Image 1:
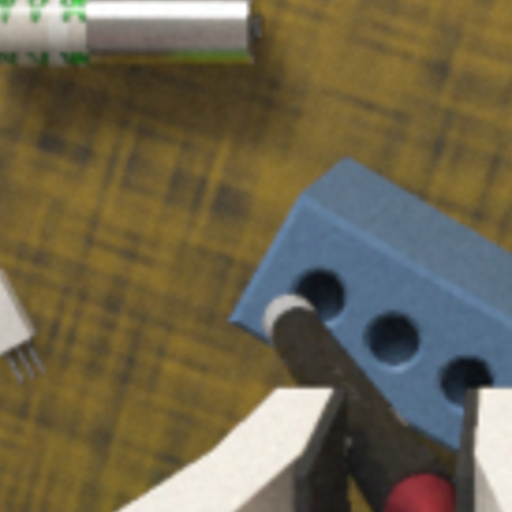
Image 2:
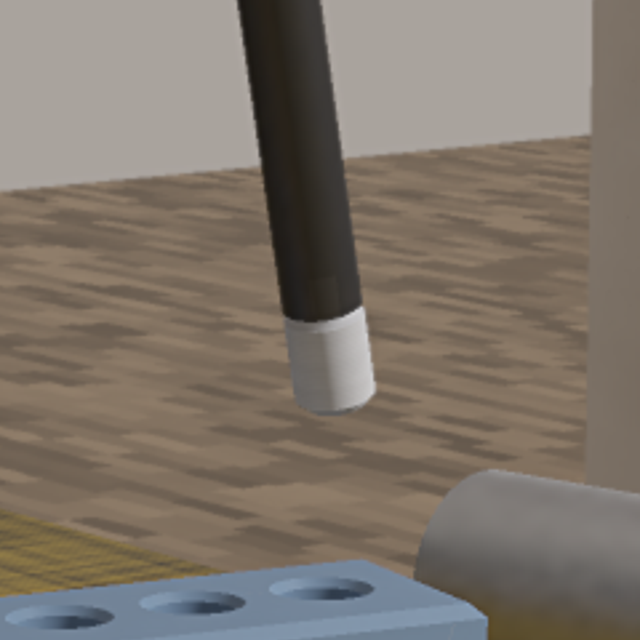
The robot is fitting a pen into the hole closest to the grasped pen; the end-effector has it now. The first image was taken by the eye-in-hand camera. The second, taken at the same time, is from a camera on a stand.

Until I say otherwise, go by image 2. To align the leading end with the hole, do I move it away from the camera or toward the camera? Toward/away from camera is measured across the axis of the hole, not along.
toward
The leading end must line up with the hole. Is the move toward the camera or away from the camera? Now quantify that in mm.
toward, 1.8 mm
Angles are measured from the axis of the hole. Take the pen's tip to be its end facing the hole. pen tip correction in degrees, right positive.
-8
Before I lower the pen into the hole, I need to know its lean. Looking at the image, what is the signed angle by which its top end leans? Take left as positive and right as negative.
8°
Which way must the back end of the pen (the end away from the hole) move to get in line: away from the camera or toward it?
Away from the camera
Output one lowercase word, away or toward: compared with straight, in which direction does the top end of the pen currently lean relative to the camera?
toward
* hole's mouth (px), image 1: [319, 298]
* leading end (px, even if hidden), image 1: [288, 320]
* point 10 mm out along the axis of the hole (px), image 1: [310, 311]
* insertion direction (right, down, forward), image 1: [0.00, -0.18, 0.98]
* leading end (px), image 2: [336, 404]
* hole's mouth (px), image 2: [321, 588]
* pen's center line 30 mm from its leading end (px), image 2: [291, 85]
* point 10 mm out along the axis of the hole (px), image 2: [322, 476]
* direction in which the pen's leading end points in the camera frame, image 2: [0.12, 0.92, 0.38]
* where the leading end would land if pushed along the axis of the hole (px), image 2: [334, 584]
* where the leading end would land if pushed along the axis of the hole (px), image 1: [305, 297]
